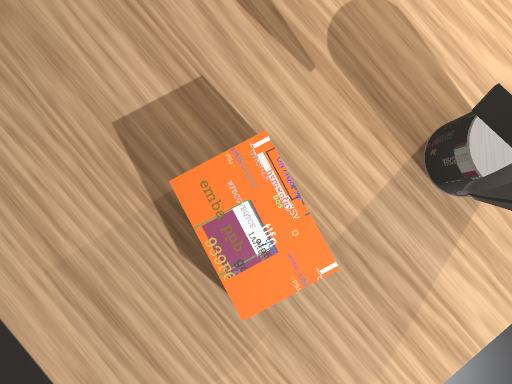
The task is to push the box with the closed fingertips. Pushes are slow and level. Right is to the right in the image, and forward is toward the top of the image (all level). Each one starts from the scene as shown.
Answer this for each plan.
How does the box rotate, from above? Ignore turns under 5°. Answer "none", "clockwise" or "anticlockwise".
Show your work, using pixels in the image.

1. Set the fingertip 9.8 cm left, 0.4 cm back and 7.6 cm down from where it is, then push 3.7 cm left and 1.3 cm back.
Center of mass: (254, 224)
Path: (323, 199) to (281, 214)
The line of the push goes through the center of mass.
That leaves almost no lever to turn it.
Answer: none

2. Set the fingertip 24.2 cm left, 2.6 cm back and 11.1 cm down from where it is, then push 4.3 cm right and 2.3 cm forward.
Center of mass: (254, 224)
Path: (167, 223) to (212, 199)
Looking along the push, its line passes 3.9 cm left of the center of mass.
Pushing on the left turns it clockwise.
Answer: clockwise
